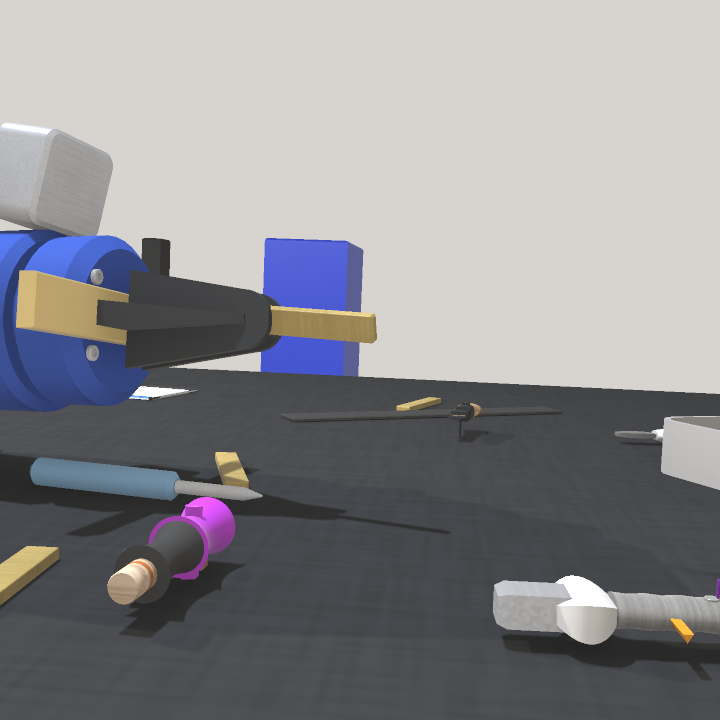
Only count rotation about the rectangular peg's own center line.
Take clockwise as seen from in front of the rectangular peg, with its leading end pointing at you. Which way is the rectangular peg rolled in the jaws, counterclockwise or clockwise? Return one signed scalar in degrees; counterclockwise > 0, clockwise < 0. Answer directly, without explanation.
25
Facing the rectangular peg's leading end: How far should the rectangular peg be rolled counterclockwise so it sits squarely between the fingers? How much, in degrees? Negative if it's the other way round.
-25
